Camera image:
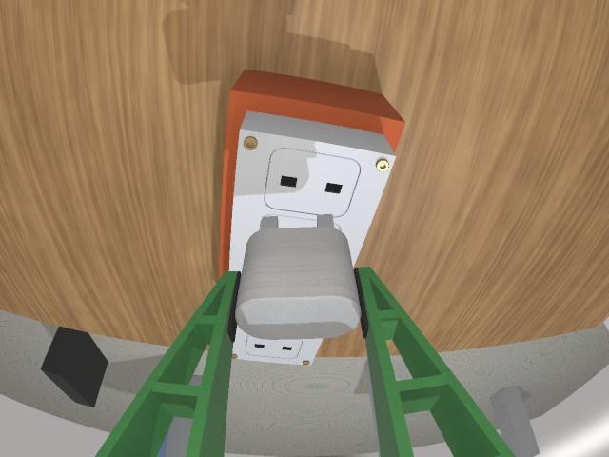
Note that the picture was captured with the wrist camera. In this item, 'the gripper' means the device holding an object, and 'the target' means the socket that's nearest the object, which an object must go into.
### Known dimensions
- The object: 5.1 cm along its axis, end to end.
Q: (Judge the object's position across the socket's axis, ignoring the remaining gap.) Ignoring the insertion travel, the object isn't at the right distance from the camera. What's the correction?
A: Move it farther from the camera.
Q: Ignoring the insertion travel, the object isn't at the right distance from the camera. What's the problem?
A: It's too close to the camera.
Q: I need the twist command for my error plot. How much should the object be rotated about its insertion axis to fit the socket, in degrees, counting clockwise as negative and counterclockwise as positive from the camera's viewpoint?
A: -12°
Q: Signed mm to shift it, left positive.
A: -6.9 mm
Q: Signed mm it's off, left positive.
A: 6.9 mm
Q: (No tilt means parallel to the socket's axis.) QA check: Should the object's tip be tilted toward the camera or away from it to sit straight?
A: The tip should be tilted 2° toward the camera.
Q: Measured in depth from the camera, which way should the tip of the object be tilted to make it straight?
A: Toward the camera
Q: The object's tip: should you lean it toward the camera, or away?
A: toward
